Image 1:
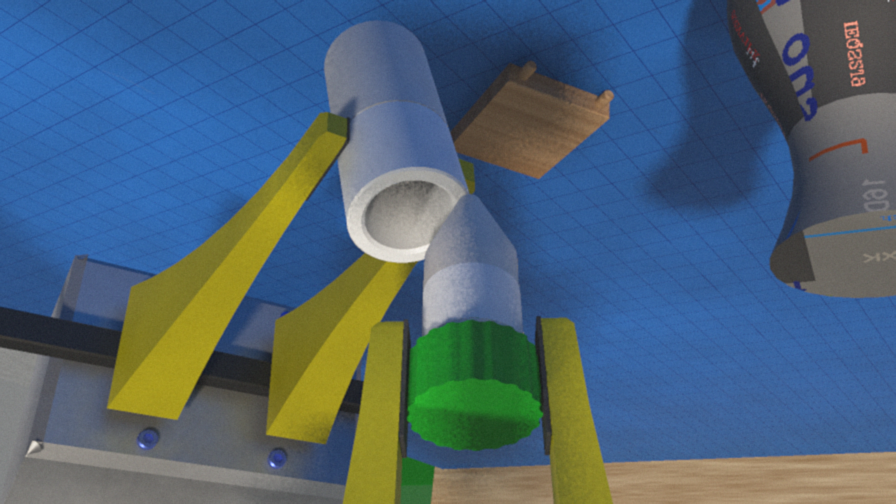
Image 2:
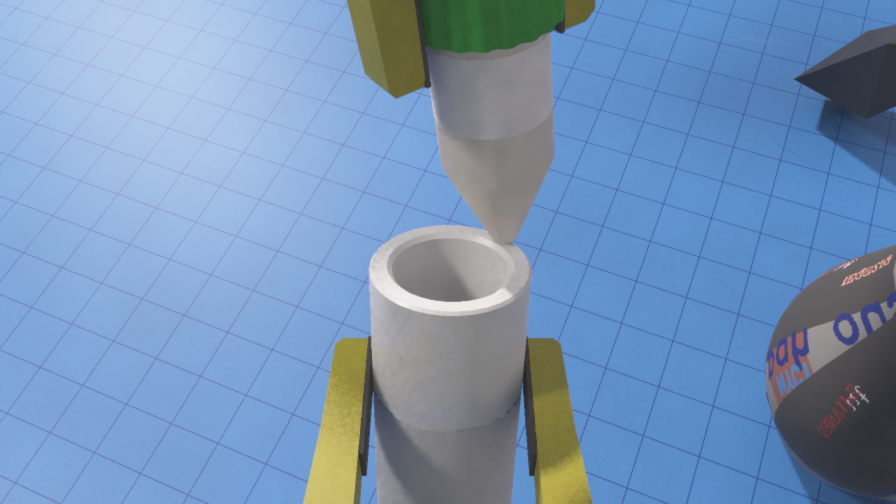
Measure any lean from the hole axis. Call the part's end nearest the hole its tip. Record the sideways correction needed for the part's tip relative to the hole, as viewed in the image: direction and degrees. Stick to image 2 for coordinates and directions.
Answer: Left, 7°
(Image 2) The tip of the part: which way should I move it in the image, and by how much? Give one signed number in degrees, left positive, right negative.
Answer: 7°
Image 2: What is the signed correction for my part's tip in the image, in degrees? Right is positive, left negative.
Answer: -7°
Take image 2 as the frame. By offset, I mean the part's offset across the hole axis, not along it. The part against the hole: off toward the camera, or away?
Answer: away
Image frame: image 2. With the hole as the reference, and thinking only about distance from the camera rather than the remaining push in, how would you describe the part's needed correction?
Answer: Closer to the camera
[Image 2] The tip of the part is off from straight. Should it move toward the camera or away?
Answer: toward
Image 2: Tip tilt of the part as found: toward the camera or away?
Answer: As found, the tip is tilted 8° away from the camera.
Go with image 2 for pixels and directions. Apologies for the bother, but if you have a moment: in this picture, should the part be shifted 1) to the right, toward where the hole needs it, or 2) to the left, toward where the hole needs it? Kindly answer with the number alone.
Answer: 2
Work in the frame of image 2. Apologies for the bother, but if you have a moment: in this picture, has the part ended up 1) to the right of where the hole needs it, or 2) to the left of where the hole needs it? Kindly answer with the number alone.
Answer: 1
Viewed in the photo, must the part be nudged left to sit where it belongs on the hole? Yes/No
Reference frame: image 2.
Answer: Yes
